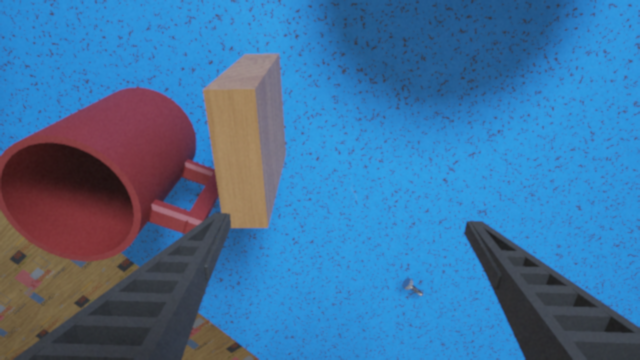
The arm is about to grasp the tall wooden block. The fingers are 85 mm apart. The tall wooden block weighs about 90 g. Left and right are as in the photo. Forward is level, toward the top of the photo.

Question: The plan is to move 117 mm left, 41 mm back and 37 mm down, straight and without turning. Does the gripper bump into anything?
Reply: No

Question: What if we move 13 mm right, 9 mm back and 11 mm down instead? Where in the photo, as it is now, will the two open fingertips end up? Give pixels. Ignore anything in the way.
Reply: (271, 224) and (485, 230)

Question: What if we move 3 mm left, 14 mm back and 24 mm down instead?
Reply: (239, 219) and (435, 225)

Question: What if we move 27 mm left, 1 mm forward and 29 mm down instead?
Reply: (183, 180) and (381, 186)

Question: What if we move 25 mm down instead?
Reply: (243, 188) and (446, 194)

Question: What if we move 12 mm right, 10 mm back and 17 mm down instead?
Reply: (271, 217) and (477, 224)

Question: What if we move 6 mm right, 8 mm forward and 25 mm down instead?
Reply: (257, 171) and (464, 177)

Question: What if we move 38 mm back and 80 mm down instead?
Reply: (266, 203) and (412, 207)

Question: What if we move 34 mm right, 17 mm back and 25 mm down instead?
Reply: (324, 222) and (518, 228)
